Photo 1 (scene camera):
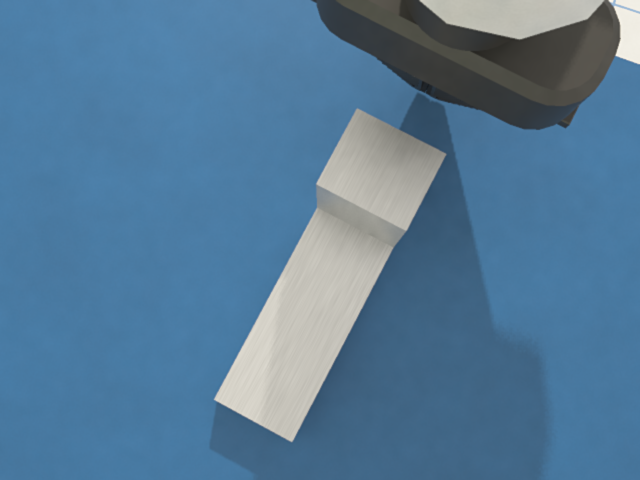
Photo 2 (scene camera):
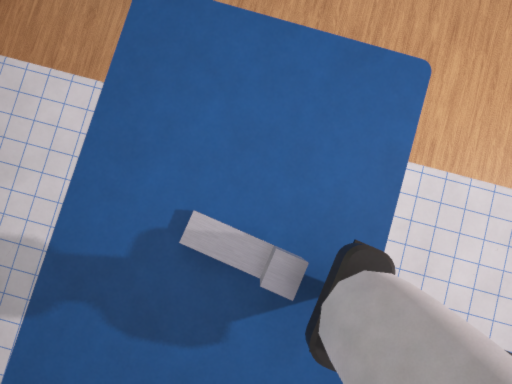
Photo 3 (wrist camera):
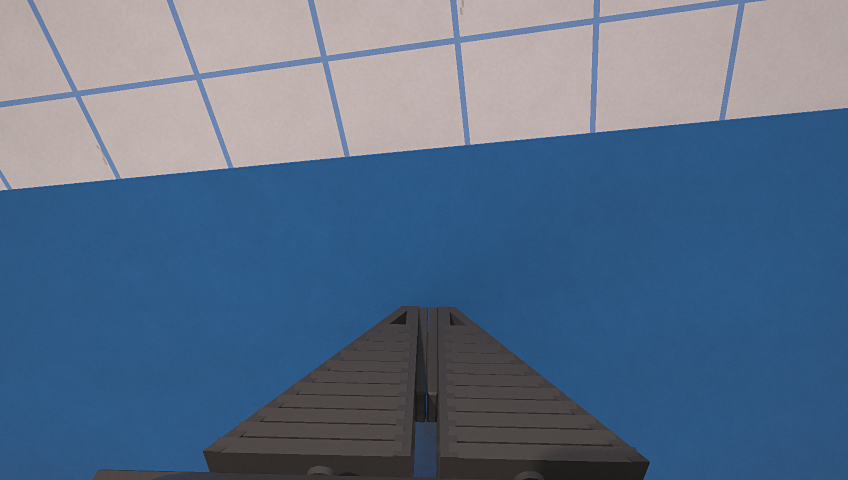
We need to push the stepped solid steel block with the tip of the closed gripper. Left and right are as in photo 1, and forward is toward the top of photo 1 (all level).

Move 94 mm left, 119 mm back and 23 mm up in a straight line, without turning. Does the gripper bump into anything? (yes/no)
yes
